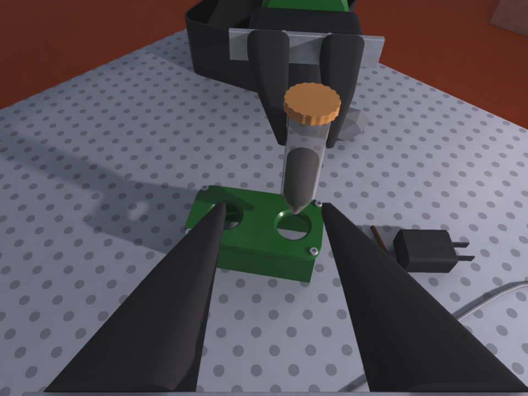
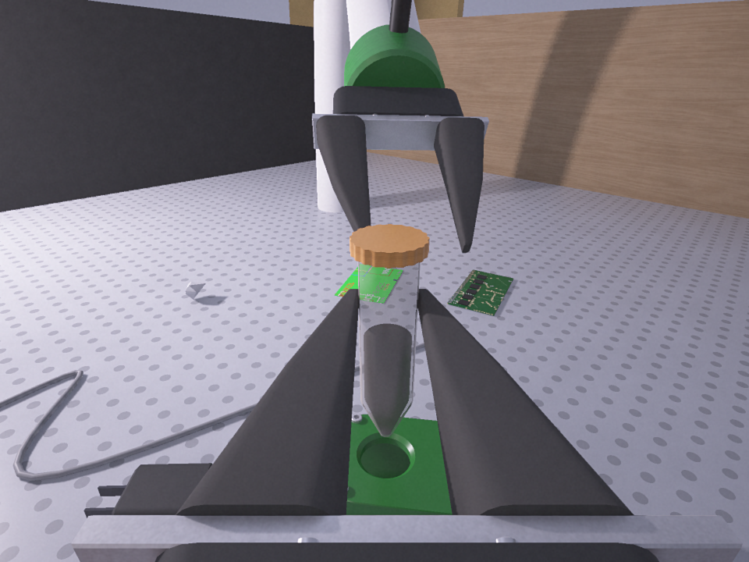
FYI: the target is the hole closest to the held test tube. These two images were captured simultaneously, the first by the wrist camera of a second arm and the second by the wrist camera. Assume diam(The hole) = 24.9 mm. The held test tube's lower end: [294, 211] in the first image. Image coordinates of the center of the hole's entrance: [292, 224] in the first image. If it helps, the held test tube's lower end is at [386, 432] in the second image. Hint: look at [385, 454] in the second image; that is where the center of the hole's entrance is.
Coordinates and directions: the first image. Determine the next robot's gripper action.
Move the held test tube 1 mm towards the camera. Then push it straight in.
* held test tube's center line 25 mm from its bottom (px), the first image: [298, 189]
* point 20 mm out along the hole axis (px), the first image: [294, 208]
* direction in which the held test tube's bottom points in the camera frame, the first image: [-0.02, 0.63, 0.77]
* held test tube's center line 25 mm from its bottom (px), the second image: [386, 391]
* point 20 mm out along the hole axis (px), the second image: [387, 423]
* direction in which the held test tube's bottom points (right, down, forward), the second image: [0.00, 0.89, 0.45]
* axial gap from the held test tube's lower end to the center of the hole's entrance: 16 mm
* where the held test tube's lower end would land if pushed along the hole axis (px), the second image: [385, 456]
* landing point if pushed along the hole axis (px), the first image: [293, 223]
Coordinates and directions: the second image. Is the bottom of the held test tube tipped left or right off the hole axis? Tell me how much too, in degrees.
1° right
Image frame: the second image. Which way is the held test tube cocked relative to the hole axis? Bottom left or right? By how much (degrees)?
1° right
